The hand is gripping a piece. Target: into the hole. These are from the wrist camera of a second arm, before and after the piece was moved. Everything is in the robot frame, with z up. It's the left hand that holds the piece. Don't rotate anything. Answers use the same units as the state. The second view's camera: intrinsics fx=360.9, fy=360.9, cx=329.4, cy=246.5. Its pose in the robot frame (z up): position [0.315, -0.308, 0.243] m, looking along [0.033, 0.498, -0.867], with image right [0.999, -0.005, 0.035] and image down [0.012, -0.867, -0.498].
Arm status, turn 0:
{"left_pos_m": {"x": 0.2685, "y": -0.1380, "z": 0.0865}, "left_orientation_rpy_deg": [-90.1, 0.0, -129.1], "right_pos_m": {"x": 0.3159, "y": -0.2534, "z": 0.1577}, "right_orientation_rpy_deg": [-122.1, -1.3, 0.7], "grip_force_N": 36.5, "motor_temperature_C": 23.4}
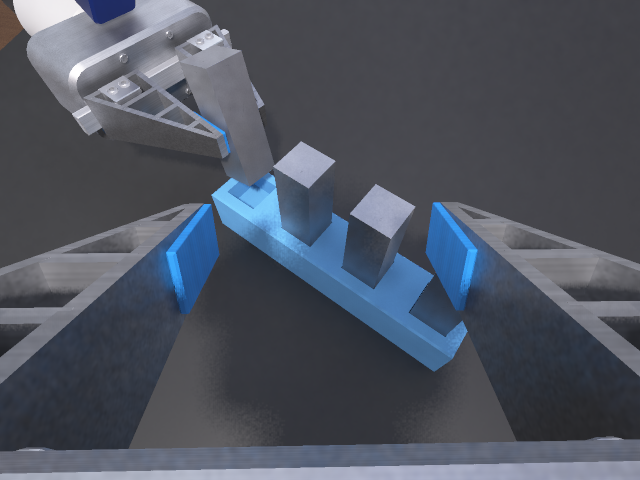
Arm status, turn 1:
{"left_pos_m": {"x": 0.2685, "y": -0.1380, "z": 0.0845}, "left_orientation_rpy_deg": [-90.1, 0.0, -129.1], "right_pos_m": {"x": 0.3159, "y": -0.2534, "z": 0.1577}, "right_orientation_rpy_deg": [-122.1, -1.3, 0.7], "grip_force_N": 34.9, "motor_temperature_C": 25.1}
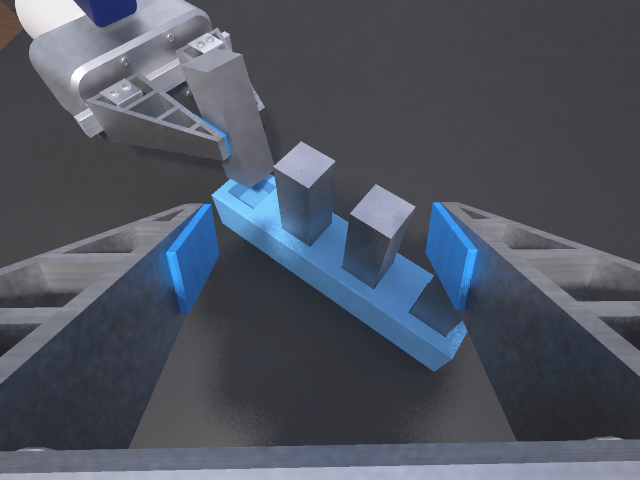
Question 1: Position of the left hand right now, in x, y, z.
{"x": 0.2685, "y": -0.1380, "z": 0.0845}
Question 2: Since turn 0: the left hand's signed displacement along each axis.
{"x": 0.0000, "y": 0.0000, "z": -0.0020}
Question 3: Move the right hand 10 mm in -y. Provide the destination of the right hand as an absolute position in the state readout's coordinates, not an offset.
{"x": 0.3159, "y": -0.2634, "z": 0.1577}
